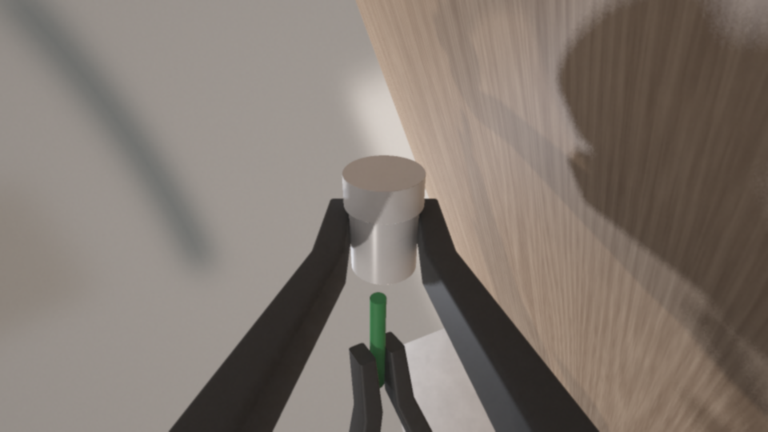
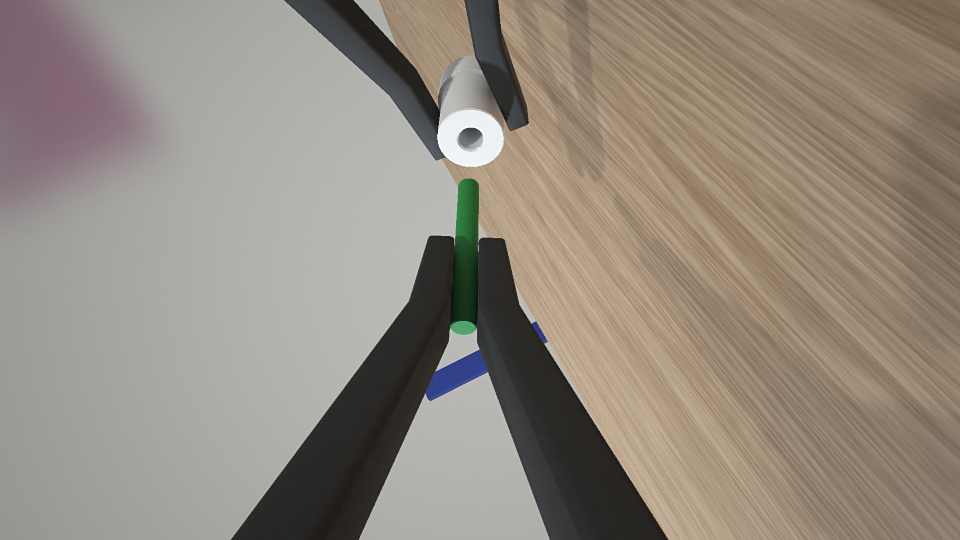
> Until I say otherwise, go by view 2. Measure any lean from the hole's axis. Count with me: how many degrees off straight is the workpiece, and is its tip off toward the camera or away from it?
2.1 degrees, toward the camera.
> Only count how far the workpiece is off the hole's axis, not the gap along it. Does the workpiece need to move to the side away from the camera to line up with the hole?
No
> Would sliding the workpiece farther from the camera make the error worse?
Yes
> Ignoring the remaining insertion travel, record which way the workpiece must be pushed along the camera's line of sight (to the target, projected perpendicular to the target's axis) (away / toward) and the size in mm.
Toward, 4.5 mm
